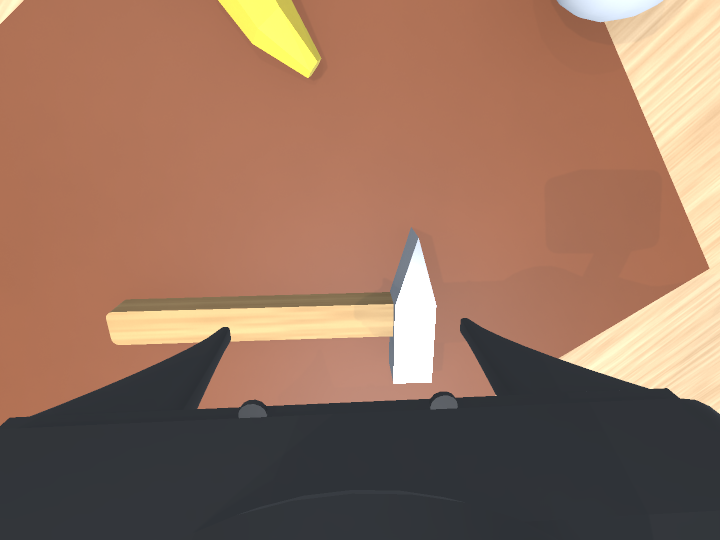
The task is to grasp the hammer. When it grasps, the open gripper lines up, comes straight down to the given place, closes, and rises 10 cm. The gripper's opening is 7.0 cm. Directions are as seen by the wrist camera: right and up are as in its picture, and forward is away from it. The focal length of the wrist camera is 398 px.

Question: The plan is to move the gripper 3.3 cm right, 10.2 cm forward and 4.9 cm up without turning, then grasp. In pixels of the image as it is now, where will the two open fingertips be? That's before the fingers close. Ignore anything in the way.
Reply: (349, 217) and (473, 214)

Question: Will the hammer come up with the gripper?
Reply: No
